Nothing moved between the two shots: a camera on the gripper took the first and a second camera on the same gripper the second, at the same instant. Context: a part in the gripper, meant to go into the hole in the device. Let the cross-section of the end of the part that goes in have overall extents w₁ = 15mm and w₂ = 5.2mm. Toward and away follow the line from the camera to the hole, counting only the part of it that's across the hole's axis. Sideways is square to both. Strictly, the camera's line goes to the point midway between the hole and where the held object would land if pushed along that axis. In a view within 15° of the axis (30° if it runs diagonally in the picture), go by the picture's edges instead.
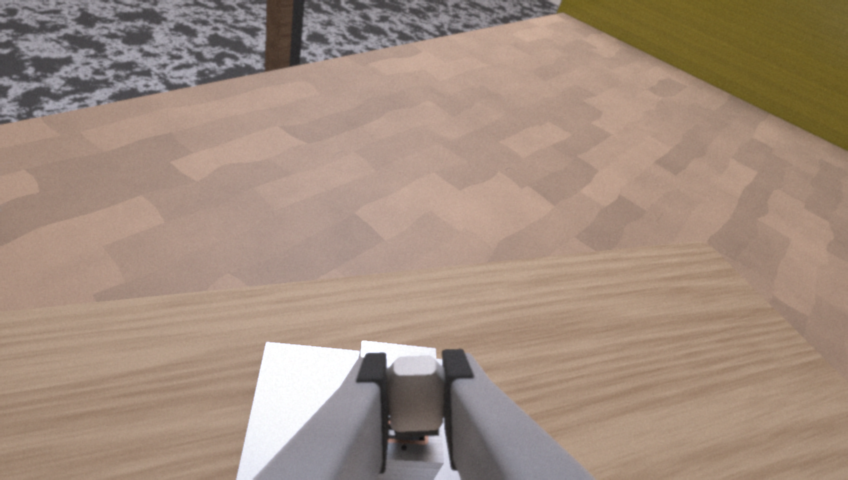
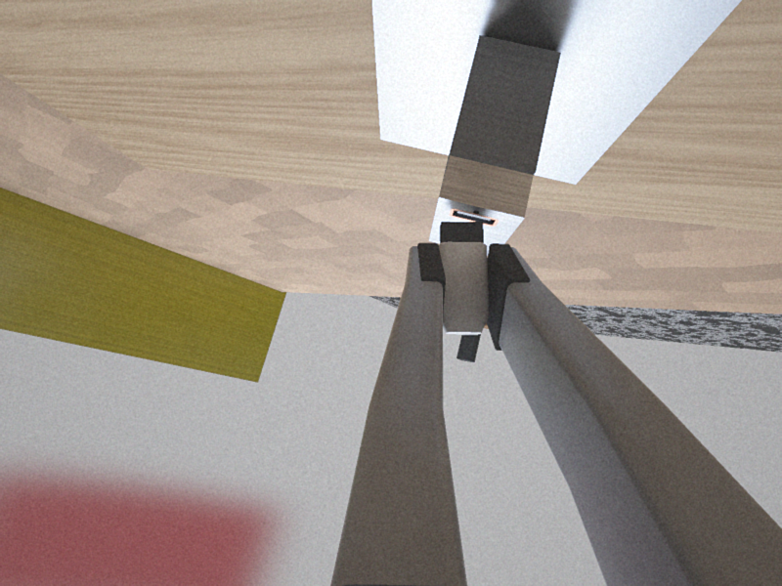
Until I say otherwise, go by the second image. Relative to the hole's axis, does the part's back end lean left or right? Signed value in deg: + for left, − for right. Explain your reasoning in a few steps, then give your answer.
Tip at (461, 223)
30 mm back along its center line: (462, 306)
If it were straight, that would be at (441, 303)
The difference has a component of 21.2 px right
At about 2.94 px/mm, that's 21.2 / 2.94 = 7.2 mm
Its back end leans asin(7.2 / 30) = 14° that way, so its tip points left
Final answer: -14
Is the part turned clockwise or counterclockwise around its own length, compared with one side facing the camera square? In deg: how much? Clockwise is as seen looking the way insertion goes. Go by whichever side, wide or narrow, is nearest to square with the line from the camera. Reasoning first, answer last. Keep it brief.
Across its tip, its midline runs from (440, 223) to (482, 224)
Square to the camera, that would run from (440, 224) to (482, 222)
So it's rolled about 9° clockwise
Final answer: 9 degrees clockwise
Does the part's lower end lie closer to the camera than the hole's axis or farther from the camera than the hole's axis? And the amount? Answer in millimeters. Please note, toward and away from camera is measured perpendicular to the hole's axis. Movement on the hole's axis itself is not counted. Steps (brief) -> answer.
The second image: tip at (461, 223), hole at (473, 217)
The first image: tip at (416, 429), hole at (403, 432)
Let g be the gap along the axis, d the offset away from the second image's camera, and s the offset to the right in the second image
s ≈ -3.8 mm
In the second image it looks 3.0 mm out along the axis: 0.92 g + 0.4 d + 0.01 s = 3.0
In the first image it looks 2.6 mm out along the axis: 0.48 g + 0.77 d - 0.41 s = 2.6
Solving: g = 3.7 mm, d = -1.0 mm
Final answer: 1.0 mm closer
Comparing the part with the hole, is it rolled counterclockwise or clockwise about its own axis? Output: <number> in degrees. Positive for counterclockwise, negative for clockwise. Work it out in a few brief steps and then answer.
Across its tip, its midline runs from (440, 223) to (482, 224)
Matched to the hole, that would run from (440, 223) to (482, 224)
So it's rolled about 0°
Final answer: 0
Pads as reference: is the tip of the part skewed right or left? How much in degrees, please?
0 degrees
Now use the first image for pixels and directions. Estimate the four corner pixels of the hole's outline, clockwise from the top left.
(381, 423), (424, 426), (425, 441), (381, 438)
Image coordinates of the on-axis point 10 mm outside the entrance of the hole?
(409, 418)
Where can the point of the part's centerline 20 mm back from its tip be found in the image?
(415, 399)
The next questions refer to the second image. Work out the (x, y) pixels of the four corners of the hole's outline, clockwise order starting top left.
(453, 209), (495, 220), (492, 225), (451, 215)
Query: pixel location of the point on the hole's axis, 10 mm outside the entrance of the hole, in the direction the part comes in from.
(467, 243)
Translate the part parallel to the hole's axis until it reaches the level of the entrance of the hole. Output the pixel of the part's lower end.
(463, 214)
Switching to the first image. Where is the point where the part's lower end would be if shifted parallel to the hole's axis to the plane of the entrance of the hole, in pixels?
(414, 434)
